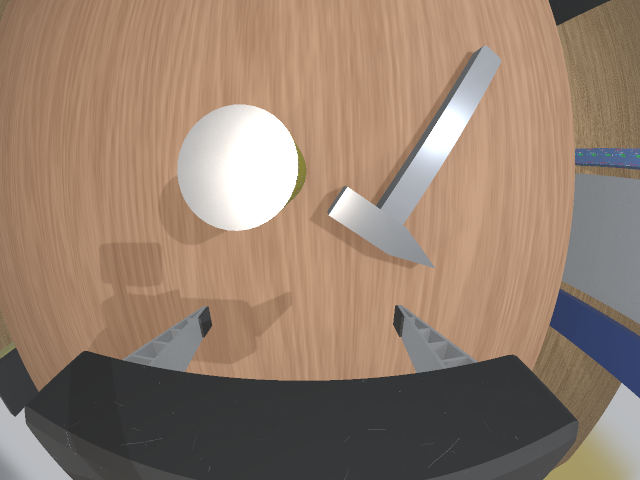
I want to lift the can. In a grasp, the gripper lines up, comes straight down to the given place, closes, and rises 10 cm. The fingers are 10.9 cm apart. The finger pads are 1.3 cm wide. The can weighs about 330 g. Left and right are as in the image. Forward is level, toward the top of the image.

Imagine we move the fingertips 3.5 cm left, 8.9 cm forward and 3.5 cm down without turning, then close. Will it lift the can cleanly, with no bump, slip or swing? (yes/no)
yes

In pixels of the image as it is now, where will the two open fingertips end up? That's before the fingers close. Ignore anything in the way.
(172, 169) and (332, 159)
